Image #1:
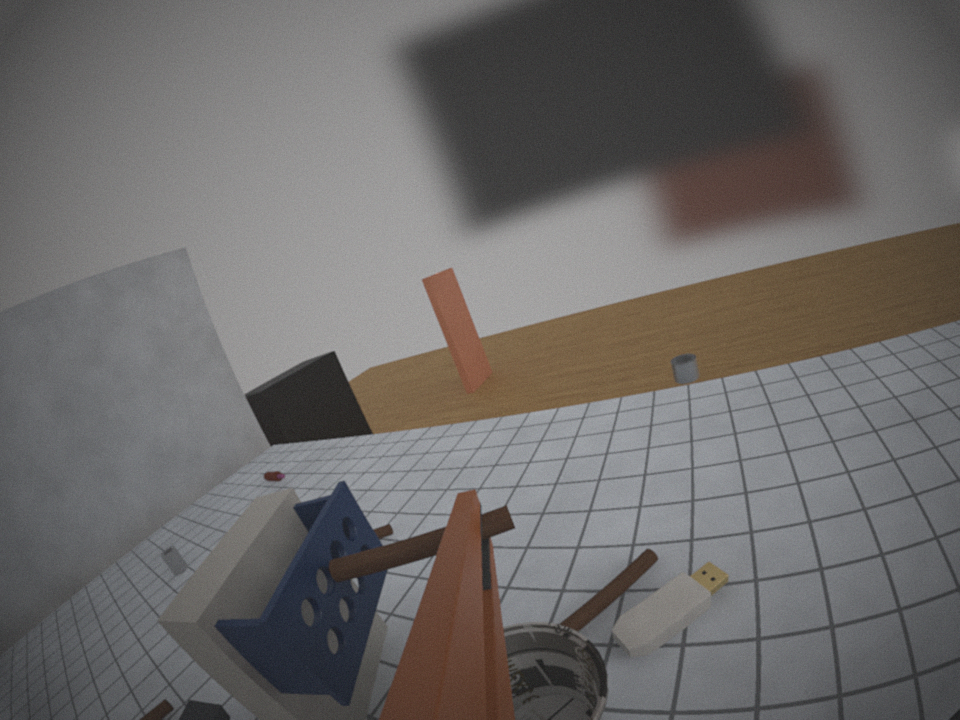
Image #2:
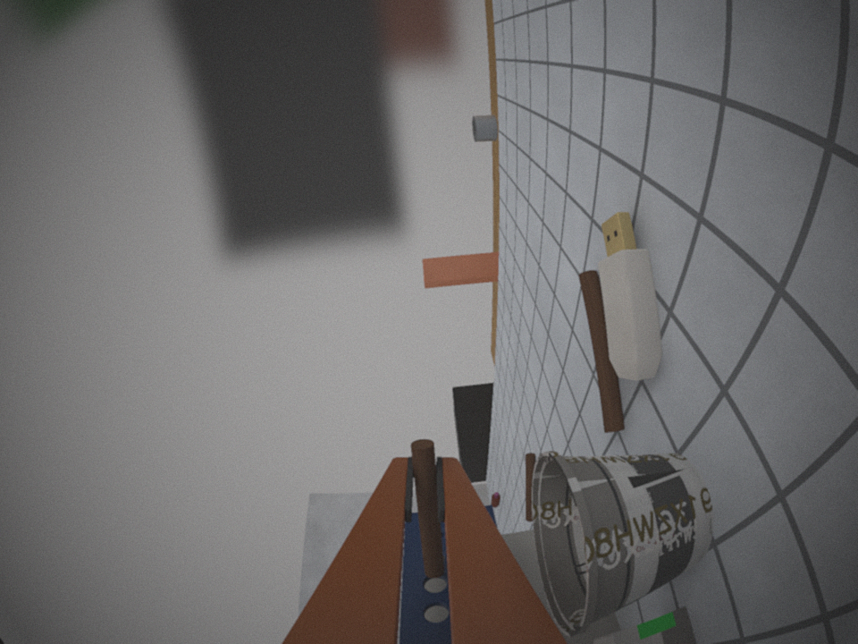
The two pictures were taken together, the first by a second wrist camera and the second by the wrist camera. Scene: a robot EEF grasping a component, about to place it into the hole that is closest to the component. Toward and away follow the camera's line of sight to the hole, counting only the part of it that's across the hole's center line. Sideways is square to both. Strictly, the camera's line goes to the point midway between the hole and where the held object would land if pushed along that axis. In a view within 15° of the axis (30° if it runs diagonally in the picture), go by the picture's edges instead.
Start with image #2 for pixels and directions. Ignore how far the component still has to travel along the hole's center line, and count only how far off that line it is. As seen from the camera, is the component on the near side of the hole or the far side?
far
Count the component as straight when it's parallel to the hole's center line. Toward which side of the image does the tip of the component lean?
Left
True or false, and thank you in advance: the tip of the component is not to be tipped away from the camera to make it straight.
False
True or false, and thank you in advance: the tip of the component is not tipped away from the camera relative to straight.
True
